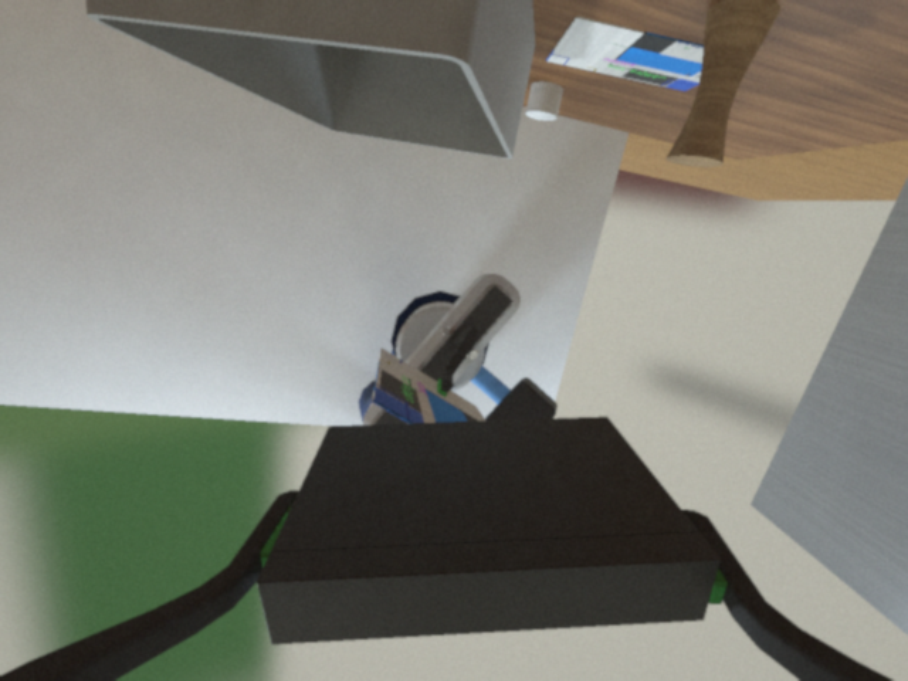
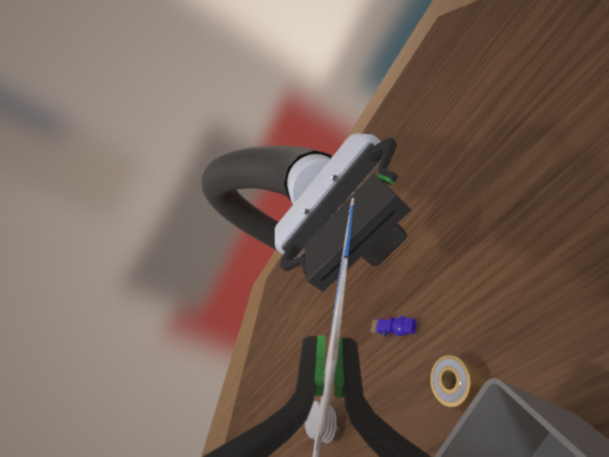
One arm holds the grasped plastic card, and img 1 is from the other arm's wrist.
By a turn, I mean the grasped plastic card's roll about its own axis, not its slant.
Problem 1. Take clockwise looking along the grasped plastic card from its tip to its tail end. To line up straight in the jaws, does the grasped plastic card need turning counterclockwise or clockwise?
clockwise
